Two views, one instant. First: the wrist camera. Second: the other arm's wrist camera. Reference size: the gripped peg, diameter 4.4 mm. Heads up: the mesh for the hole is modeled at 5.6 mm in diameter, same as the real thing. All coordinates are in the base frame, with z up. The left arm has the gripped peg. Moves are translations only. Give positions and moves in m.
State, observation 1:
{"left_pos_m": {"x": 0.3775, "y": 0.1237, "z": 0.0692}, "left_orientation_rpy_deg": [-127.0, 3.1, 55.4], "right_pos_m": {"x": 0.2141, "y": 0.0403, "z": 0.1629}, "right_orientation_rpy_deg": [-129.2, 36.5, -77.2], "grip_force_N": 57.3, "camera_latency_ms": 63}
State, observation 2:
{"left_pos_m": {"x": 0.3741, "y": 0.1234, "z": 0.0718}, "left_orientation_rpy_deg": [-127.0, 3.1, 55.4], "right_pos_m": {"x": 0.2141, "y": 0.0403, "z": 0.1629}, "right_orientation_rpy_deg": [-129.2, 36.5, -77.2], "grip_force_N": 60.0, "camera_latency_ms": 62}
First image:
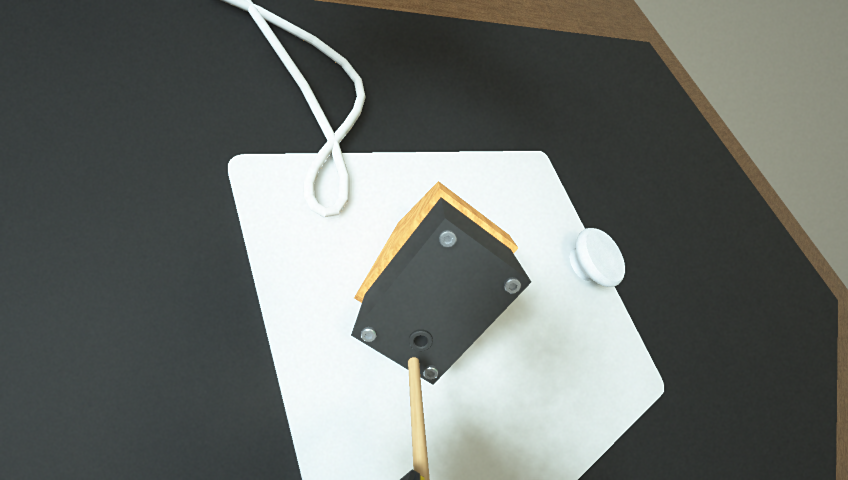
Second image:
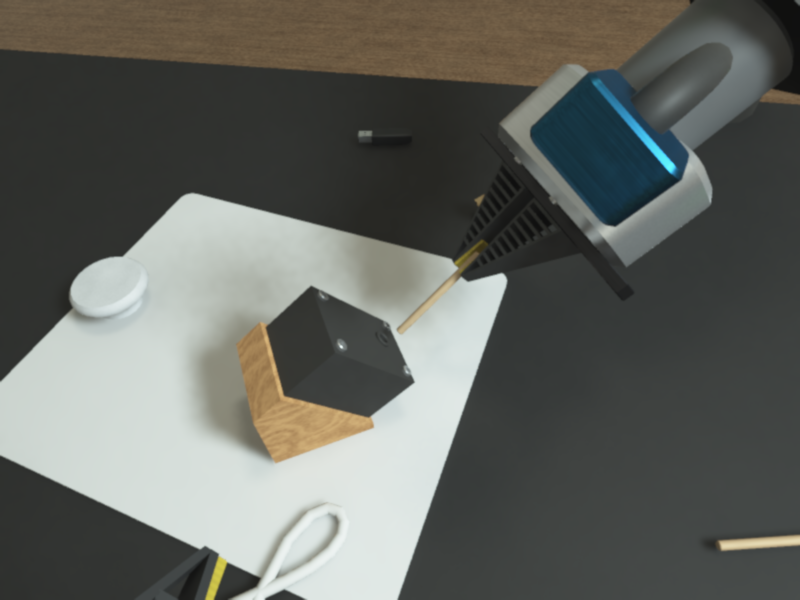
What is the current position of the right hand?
{"x": 0.2141, "y": 0.0403, "z": 0.1629}
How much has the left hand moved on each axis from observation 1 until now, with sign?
{"x": -0.0034, "y": -0.0003, "z": 0.0026}
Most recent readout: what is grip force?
60.0 N
